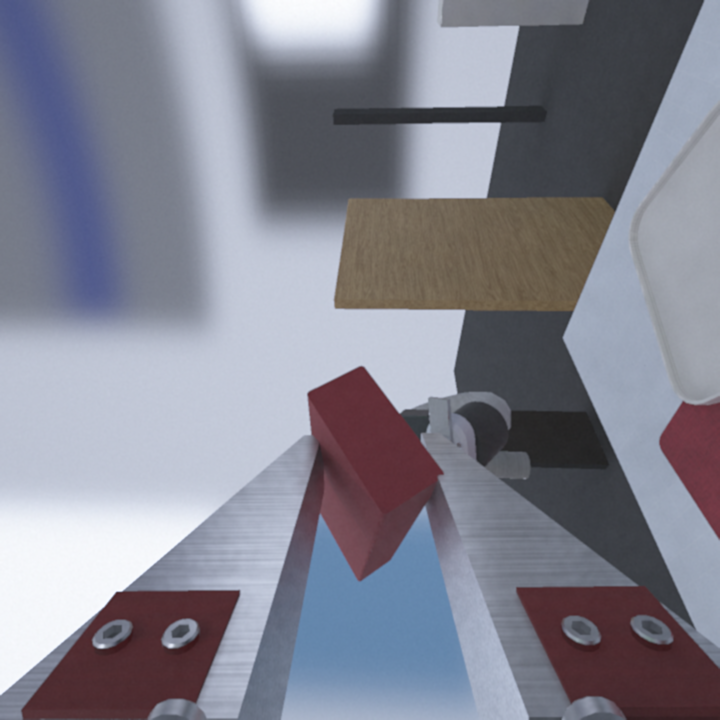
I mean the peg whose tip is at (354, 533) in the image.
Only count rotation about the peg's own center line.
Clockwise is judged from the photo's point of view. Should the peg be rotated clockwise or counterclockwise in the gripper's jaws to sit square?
clockwise
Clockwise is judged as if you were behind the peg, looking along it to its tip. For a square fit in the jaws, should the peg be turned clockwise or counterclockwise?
clockwise
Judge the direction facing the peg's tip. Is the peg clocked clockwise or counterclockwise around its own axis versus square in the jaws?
clockwise
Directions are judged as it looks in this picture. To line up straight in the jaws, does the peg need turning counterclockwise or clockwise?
clockwise
